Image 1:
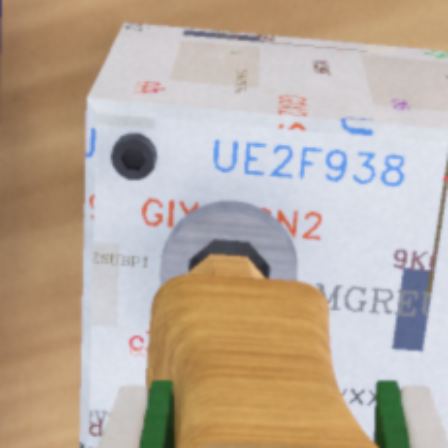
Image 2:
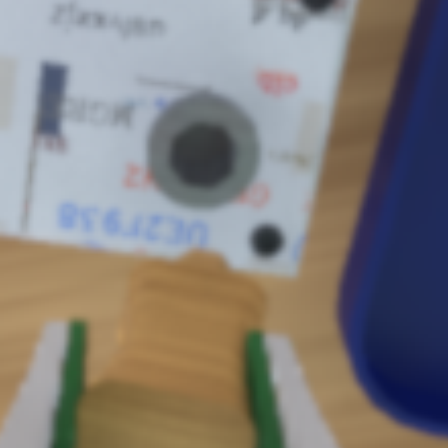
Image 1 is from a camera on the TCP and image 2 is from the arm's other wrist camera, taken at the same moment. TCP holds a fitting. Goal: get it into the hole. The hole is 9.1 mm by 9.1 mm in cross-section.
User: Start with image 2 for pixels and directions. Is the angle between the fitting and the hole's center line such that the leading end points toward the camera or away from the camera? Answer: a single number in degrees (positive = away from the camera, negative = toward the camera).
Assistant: 2
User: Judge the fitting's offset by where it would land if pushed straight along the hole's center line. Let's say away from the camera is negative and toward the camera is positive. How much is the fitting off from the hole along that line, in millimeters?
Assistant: -7.7 mm
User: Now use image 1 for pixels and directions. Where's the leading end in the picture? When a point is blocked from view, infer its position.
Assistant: (223,294)
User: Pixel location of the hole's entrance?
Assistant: (228,279)
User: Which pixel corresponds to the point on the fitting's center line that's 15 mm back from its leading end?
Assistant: (240,361)
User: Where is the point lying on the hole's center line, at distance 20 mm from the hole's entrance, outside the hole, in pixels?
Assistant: (222,351)
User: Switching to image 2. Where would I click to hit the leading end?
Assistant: (201,279)
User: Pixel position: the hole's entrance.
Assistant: (203,155)
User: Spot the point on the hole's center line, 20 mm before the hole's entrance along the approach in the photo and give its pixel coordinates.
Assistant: (209,203)
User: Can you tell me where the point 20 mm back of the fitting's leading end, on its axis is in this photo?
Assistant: (184,349)
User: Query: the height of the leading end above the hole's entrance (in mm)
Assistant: 24.6
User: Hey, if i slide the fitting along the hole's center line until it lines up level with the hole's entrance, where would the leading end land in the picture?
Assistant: (195,210)
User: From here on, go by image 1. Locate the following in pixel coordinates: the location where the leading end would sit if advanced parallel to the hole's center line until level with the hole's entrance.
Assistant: (231,210)
